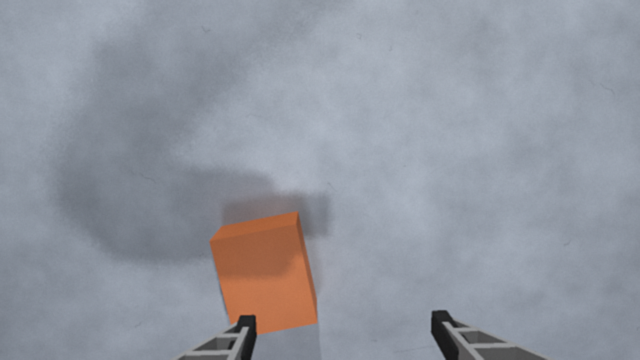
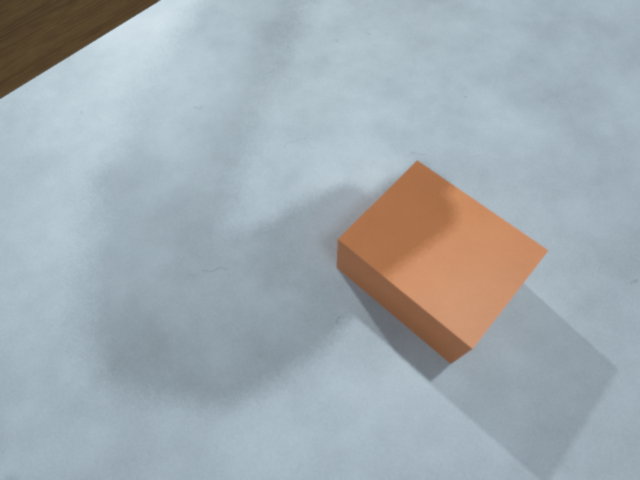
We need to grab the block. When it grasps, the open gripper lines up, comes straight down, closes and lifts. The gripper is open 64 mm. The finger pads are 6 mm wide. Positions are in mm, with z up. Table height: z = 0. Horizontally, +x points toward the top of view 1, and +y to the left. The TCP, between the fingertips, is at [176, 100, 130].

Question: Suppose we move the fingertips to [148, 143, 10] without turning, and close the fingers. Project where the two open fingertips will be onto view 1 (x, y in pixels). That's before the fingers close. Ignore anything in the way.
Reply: [221, 267] and [313, 265]

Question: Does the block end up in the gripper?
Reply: Yes
